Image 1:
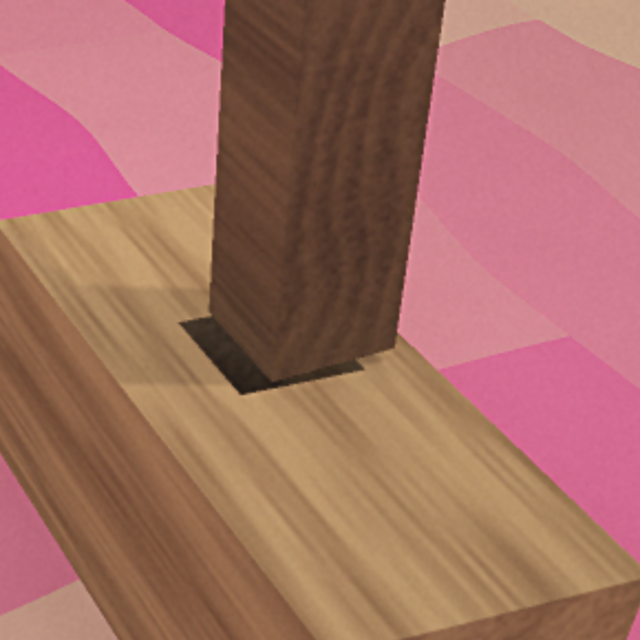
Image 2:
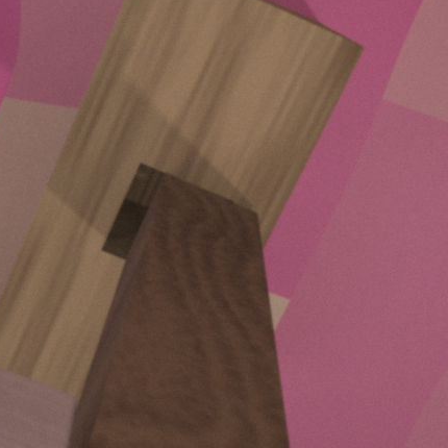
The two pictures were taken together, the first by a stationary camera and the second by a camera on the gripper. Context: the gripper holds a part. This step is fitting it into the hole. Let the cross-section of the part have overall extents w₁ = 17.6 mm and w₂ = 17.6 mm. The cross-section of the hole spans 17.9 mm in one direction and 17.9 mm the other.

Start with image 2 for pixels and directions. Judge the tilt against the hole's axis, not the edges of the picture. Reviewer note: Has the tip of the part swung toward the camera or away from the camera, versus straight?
The tip has swung 2° away from the camera.
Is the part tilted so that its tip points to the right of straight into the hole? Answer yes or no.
yes
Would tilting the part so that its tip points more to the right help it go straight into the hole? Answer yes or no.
no
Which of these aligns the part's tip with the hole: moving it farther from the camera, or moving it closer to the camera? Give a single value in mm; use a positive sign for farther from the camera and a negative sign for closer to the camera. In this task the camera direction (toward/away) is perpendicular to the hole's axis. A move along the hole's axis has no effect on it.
-1.6
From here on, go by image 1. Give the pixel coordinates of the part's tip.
[299, 332]
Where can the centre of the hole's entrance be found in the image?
[269, 345]
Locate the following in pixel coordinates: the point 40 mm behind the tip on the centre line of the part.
[327, 44]
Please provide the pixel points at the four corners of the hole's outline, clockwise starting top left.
[177, 322], [296, 299], [365, 369], [240, 395]
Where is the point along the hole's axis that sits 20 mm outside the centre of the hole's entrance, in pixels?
[293, 209]
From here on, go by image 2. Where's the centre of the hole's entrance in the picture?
[166, 226]
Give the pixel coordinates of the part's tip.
[191, 235]
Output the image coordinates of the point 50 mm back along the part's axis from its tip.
[173, 384]
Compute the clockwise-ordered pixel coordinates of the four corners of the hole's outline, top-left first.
[140, 162], [233, 201], [192, 287], [101, 250]
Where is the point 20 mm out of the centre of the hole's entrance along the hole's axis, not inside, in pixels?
[167, 273]
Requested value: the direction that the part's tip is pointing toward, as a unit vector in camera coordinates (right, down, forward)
[0.08, -0.22, 0.97]
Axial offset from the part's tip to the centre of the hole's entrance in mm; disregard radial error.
0.9 mm
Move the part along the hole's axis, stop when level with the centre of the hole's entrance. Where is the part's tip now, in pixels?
[191, 233]
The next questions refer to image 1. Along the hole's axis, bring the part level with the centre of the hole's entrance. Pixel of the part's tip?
[298, 337]
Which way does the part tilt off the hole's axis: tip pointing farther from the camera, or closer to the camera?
farther
